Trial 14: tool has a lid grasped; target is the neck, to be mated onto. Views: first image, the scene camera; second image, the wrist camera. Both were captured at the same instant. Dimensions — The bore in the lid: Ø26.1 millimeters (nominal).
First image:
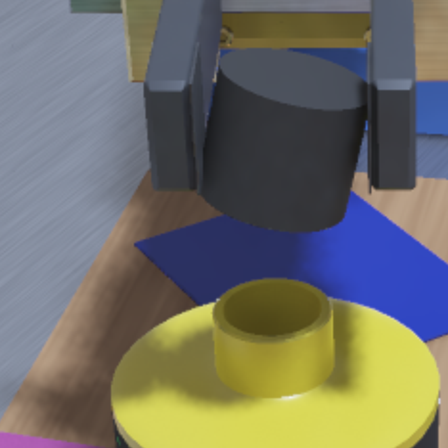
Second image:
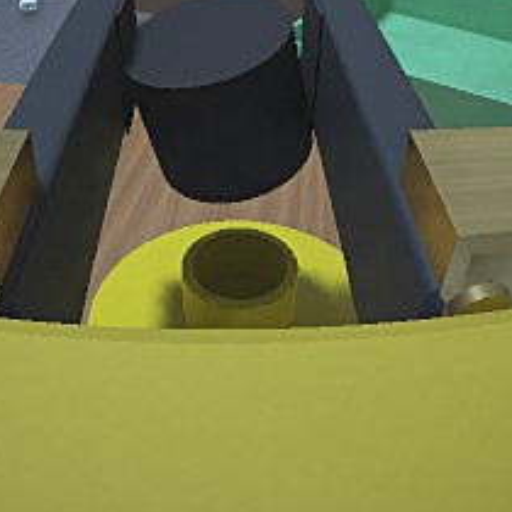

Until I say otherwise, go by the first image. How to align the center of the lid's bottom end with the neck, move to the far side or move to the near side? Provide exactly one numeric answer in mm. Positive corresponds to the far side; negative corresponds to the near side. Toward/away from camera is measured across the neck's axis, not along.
3.7
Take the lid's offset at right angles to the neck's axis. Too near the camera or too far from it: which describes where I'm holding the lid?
Too near the camera.
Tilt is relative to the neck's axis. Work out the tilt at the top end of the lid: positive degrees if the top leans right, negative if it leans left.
+13.2°
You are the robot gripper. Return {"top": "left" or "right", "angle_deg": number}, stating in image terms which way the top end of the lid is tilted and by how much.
{"top": "right", "angle_deg": 13.2}
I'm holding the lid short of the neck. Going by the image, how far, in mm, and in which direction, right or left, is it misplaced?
0.9 mm, right
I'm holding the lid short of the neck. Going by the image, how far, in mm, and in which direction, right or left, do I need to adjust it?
0.9 mm, left
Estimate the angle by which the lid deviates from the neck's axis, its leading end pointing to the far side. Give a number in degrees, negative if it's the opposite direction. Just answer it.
-5.1
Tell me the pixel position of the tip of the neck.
(272, 308)
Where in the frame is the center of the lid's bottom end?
(271, 198)
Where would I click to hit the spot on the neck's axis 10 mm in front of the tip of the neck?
(270, 266)
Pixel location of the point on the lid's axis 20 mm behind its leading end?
(291, 101)
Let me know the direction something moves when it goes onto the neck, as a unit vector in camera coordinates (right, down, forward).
[-0.01, 0.81, 0.58]
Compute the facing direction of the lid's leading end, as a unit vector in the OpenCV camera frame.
[-0.23, 0.85, 0.48]
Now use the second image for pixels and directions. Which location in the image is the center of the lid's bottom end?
(236, 147)
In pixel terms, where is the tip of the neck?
(239, 264)
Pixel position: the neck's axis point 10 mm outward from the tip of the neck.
(240, 229)
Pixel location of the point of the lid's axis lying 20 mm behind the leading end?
(211, 59)
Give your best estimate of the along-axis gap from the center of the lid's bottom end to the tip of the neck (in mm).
27.2 mm
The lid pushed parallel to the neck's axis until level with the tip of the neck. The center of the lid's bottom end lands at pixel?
(234, 252)
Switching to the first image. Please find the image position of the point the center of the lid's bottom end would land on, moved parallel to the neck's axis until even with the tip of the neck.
(277, 318)
